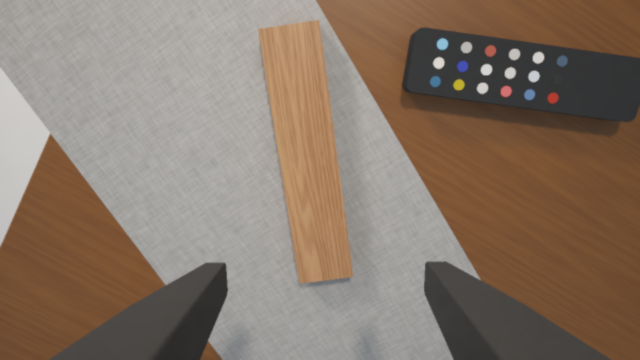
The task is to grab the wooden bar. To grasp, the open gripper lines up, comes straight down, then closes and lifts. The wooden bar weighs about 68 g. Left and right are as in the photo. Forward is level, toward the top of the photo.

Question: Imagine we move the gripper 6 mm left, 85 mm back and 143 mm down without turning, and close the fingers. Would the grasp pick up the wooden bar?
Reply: No
